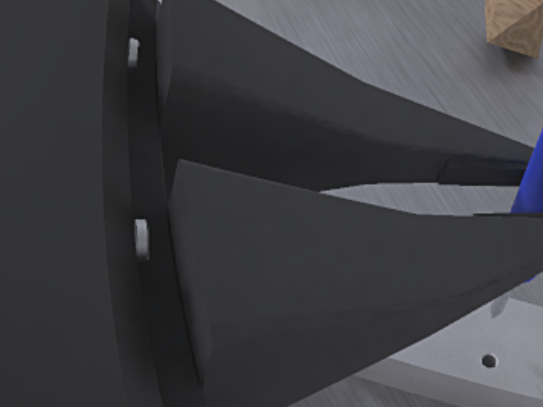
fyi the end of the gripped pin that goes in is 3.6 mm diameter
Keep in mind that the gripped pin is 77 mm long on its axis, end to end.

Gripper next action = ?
Shift the gripped pin 0.004 m right and 0.007 m closer to the camera. Then push it straight in.

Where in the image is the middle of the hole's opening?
x=489, y=360

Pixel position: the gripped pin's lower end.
x=492, y=318

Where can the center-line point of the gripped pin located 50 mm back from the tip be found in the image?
x=540, y=206

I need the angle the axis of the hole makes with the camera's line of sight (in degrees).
28 degrees

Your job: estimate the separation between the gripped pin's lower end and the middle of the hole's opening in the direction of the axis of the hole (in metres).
0.011 m

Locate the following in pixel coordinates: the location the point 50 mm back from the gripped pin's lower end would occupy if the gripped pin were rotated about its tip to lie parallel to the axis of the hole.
x=539, y=205

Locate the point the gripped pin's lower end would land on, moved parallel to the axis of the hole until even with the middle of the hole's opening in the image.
x=485, y=336
